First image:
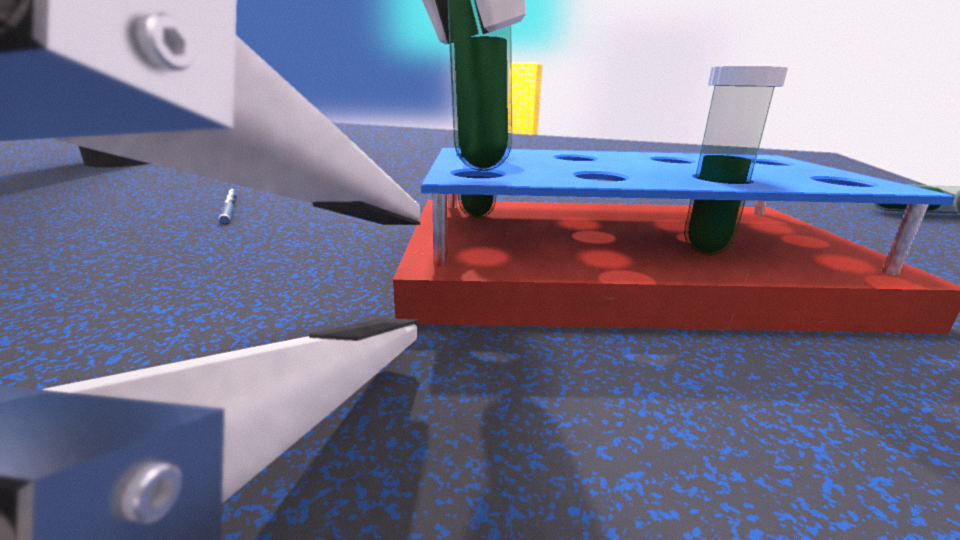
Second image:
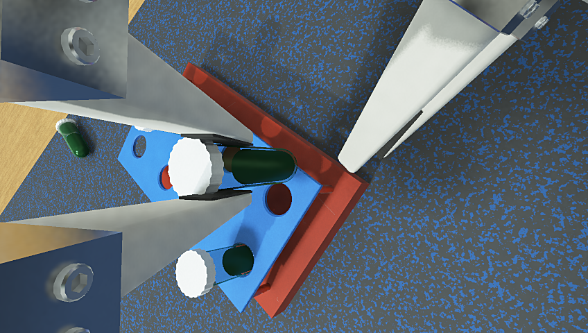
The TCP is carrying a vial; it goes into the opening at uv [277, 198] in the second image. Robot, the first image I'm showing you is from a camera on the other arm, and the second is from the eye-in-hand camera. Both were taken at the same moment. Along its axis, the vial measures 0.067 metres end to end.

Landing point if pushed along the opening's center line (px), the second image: (293,166)
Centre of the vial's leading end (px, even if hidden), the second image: (289,165)
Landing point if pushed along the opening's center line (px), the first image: (483,185)
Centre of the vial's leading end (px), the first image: (484,170)
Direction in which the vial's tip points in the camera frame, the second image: [0.51, -0.02, 0.86]
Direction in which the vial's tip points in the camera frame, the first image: [0.03, 0.95, 0.30]
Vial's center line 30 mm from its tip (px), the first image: (481,67)
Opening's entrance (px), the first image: (478,173)
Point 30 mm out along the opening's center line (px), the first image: (480,84)
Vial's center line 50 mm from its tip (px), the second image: (223,167)
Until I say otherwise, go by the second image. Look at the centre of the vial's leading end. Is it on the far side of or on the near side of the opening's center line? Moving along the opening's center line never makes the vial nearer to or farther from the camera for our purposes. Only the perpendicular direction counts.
Near side
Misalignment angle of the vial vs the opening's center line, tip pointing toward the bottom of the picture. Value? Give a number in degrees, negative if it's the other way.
-6
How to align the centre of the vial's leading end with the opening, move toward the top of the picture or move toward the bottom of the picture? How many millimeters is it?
Down, 19.0 mm
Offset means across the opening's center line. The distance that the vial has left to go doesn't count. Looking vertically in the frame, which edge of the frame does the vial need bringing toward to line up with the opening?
The bottom edge
